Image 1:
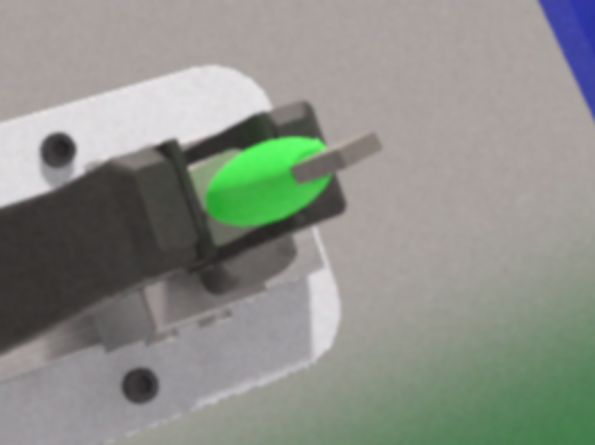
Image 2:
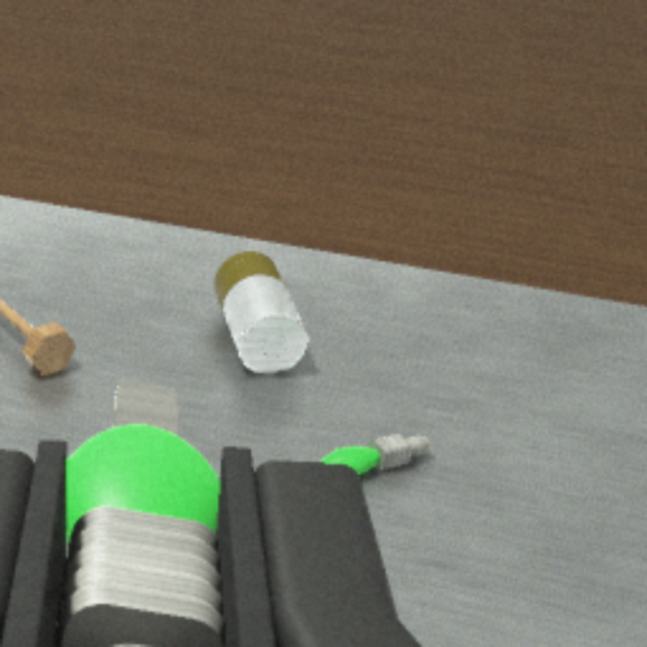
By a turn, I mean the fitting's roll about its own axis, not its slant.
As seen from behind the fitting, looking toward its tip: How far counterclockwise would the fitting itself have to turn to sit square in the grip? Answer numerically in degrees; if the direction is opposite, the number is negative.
8
